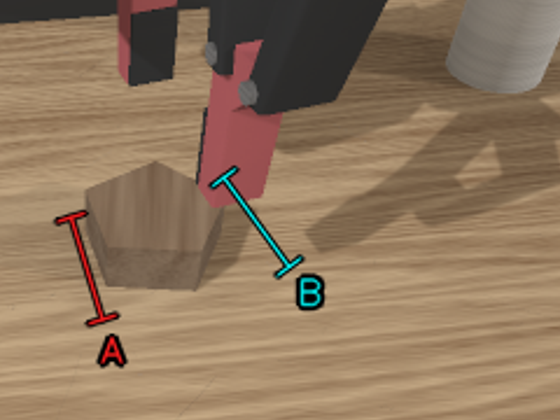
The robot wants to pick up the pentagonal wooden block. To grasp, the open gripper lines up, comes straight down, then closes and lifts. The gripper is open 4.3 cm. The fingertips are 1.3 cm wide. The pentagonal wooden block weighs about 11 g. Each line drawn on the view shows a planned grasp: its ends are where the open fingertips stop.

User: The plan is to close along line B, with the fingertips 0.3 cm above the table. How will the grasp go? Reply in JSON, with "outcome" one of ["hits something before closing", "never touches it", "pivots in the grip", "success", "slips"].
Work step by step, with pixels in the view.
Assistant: Open fingertips: [223, 177] and [289, 266]
Way in: clear.
Between the pads: nothing. They close 0.4 cm to the side of it.
Answer: {"outcome": "never touches it"}
